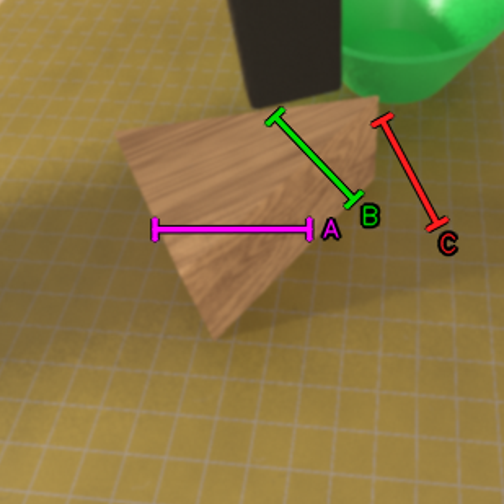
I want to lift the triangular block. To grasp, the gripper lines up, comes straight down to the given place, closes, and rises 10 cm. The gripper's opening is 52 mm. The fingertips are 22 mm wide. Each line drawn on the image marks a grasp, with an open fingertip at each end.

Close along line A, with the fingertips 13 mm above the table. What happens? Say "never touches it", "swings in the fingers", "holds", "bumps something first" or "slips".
bumps something first
